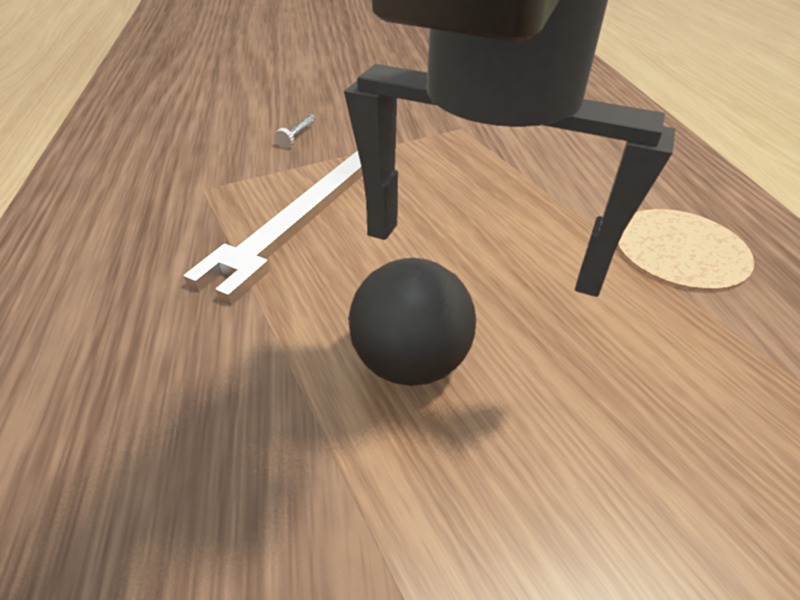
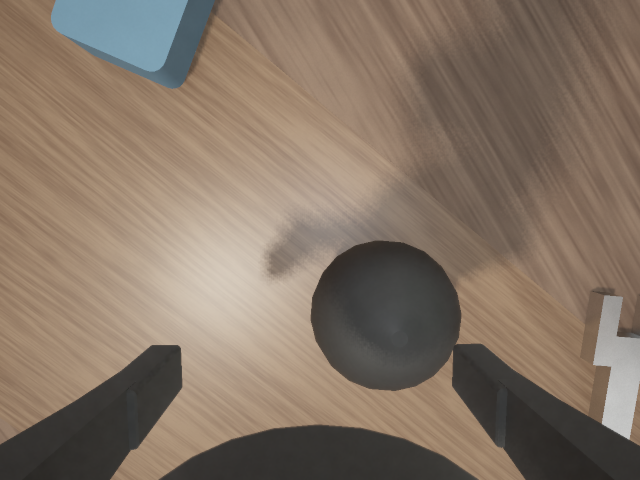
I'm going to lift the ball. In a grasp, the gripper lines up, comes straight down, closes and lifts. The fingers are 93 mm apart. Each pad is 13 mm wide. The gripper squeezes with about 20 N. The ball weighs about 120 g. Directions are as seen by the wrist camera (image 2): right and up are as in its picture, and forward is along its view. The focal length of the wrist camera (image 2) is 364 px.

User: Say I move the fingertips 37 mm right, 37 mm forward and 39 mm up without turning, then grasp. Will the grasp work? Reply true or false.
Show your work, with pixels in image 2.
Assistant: Open fingertips: (296, 251) and (503, 250)
Their height above the table: 53 mm
Way in: clear.
The fingers overlap it by 7 mm from their tips.
They only catch its edge, so the first finger pushes it aside.
Answer: false

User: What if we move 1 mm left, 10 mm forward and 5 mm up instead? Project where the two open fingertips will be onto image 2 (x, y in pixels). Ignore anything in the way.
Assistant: (188, 345) and (438, 344)

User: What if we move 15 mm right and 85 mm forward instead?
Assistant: (263, 315) and (424, 315)
